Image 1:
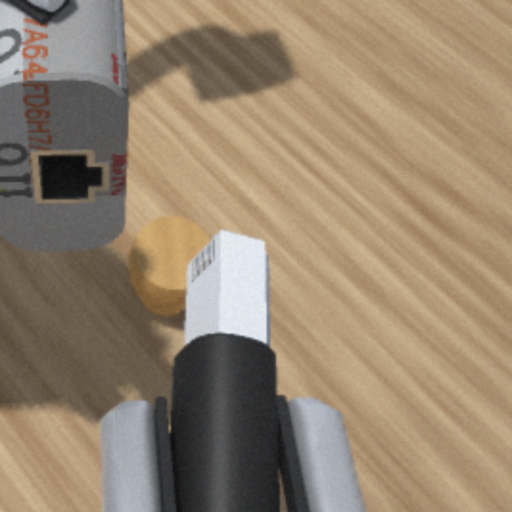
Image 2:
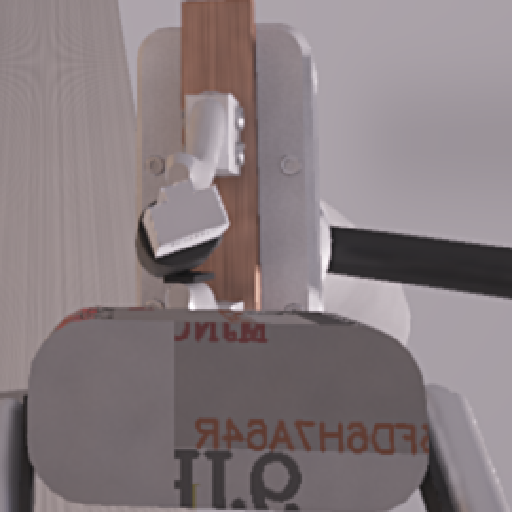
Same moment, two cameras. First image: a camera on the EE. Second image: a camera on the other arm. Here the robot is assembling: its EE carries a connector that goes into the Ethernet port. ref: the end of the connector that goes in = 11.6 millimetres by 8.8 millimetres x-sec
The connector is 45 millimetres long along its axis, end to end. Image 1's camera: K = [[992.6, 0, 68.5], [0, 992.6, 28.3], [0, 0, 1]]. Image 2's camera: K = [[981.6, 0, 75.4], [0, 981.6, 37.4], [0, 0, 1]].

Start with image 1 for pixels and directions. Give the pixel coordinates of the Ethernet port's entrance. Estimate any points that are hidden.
(63, 177)

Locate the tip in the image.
(225, 252)

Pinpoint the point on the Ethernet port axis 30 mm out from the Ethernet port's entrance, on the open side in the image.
(64, 374)

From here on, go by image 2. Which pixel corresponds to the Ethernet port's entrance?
(204, 377)

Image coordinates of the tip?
(187, 215)

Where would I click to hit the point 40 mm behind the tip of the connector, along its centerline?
(171, 244)

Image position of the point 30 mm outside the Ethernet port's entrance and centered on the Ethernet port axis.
(191, 353)

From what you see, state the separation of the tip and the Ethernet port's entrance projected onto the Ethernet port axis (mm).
12.1 mm

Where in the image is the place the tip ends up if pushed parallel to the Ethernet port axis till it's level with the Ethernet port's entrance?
(192, 213)

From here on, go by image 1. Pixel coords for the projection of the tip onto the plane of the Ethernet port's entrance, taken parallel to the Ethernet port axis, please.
(216, 180)

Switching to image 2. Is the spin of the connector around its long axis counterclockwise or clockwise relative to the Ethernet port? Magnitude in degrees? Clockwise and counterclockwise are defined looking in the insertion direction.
Clockwise, 19°

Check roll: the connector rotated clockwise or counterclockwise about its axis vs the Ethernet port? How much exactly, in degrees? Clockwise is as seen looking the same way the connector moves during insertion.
Clockwise, 19°

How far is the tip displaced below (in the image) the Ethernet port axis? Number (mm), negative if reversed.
-22.8

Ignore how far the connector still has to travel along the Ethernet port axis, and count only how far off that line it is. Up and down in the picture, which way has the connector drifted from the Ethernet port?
Up

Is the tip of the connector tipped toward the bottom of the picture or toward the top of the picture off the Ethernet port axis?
Up

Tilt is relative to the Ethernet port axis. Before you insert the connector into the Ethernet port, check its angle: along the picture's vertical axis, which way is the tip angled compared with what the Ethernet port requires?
Up
